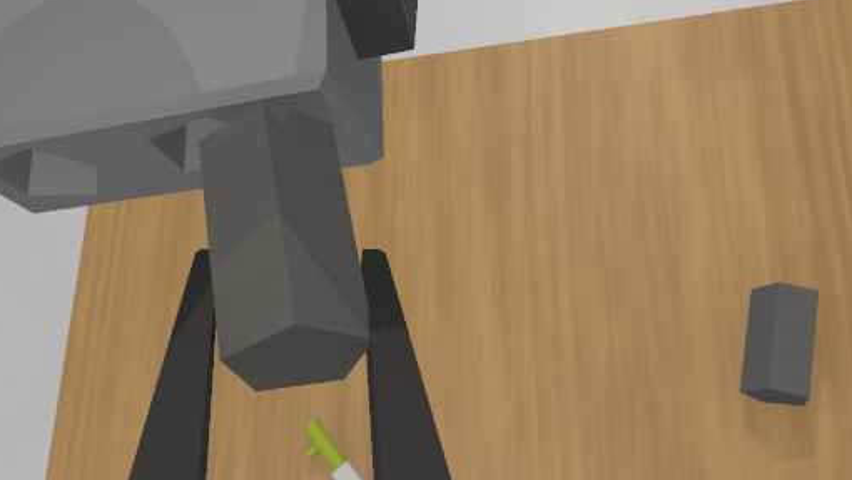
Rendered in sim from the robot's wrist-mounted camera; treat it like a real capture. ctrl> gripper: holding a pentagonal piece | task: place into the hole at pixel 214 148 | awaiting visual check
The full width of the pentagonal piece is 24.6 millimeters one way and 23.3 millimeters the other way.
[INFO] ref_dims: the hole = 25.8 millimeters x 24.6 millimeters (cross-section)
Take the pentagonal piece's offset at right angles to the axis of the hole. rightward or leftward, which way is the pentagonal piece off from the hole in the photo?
rightward

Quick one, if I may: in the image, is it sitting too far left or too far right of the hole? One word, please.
right

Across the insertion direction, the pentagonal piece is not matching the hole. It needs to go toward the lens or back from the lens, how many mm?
Back from the lens, 16 mm.

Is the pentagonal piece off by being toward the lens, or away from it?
Toward the lens, 16 mm.

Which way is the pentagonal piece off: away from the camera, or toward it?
toward

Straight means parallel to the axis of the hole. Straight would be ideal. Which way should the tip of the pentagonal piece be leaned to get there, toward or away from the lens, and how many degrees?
Toward the lens, 12.8°

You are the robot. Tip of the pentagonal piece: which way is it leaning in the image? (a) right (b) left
b

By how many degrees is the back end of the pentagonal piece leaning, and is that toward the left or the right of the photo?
7.1°, toward the right.

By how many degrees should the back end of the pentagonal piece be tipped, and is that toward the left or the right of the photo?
7.1°, toward the left.
